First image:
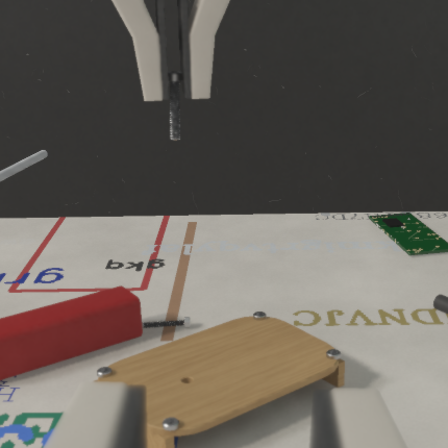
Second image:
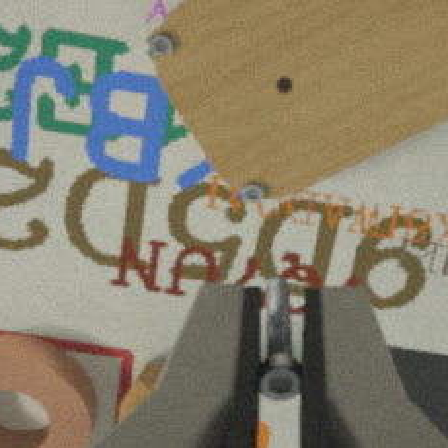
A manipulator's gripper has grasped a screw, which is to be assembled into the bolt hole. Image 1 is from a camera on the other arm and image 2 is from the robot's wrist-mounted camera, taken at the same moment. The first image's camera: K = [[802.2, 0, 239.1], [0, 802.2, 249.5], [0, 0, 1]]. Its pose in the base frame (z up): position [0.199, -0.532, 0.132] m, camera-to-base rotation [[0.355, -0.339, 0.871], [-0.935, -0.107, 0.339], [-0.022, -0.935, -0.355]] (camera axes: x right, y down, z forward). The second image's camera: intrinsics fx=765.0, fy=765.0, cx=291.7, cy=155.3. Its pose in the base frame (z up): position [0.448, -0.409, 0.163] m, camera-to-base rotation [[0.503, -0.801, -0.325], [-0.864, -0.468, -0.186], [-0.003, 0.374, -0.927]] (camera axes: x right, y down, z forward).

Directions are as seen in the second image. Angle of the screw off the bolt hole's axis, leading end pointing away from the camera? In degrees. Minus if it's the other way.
0.0
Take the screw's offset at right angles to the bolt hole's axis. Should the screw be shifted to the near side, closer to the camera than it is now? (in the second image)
Yes
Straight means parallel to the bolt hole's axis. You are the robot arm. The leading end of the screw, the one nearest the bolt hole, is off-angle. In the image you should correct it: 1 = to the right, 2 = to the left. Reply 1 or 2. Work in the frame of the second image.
1
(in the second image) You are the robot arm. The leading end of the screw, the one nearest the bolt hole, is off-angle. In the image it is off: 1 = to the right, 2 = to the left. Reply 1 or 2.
2
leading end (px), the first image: (175, 138)
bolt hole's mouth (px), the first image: (187, 379)
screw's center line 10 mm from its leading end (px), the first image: (174, 104)
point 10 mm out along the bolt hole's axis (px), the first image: (185, 352)
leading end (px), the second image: (277, 285)
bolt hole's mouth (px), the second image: (285, 85)
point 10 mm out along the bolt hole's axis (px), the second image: (284, 99)
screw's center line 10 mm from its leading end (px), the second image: (278, 333)
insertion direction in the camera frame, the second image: [0.00, -0.37, 0.93]
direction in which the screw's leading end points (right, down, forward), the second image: [-0.03, -0.38, 0.93]
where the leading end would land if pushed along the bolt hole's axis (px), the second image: (285, 93)
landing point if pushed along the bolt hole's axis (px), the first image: (187, 382)
